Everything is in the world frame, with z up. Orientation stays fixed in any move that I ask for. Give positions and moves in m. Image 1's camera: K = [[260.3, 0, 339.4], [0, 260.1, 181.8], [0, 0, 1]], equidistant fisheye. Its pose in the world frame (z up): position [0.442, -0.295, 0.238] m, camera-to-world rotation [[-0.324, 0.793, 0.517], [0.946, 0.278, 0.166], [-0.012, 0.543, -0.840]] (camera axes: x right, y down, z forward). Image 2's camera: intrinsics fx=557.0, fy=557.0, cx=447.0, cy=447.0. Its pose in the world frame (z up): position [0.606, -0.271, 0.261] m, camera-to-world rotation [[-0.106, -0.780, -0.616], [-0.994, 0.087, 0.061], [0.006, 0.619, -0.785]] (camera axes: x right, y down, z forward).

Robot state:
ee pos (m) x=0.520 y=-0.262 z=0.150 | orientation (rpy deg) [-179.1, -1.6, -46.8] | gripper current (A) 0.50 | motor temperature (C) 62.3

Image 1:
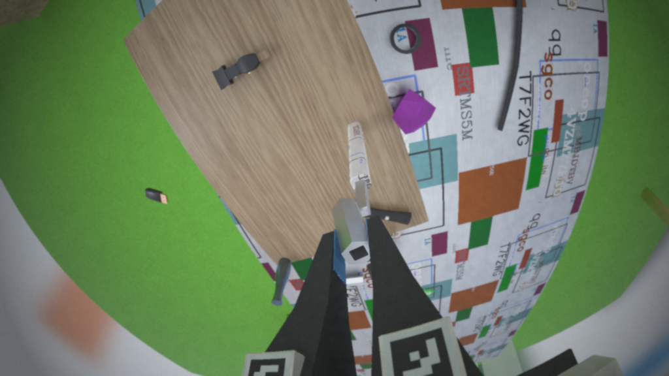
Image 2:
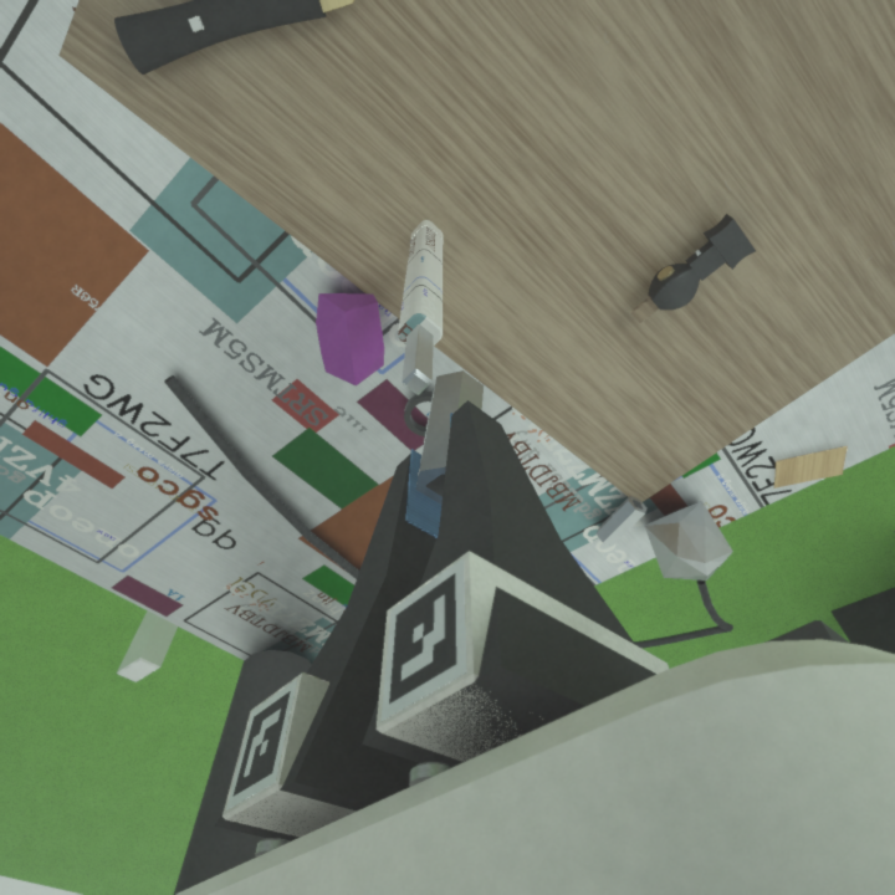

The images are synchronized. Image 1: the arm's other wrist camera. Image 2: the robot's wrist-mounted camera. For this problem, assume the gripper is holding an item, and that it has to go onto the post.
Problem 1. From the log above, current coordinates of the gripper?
x=0.520 y=-0.262 z=0.150

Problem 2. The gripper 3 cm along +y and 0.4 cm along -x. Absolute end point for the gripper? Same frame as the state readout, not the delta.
x=0.516 y=-0.232 z=0.150
